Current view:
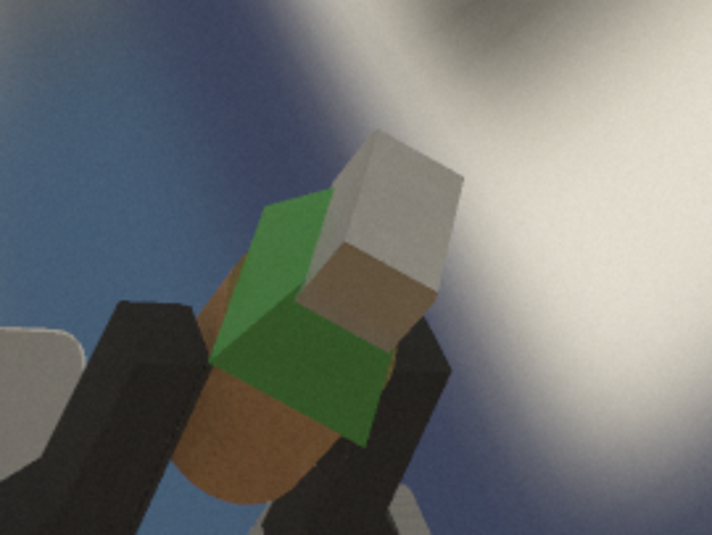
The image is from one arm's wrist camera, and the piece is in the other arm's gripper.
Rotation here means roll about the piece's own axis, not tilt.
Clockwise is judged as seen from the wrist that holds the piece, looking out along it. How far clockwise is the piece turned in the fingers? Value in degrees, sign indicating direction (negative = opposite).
-29
